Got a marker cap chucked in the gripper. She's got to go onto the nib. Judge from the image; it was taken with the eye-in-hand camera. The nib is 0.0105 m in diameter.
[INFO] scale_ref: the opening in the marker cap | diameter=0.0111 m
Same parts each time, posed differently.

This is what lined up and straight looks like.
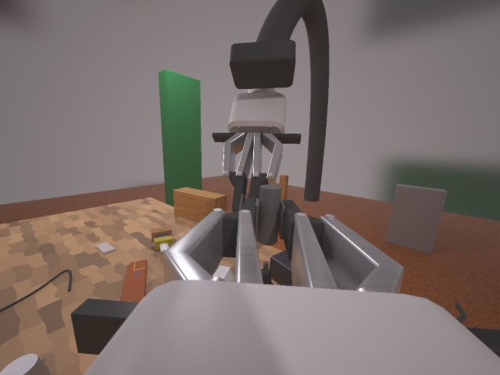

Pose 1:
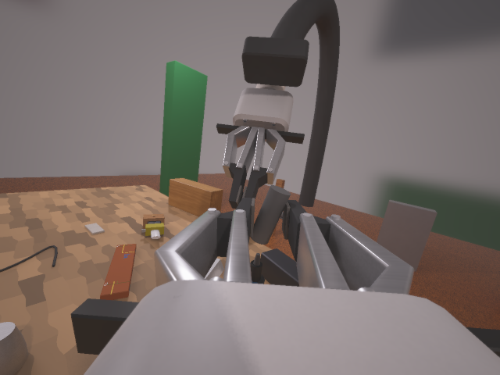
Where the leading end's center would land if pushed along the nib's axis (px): [256, 253]
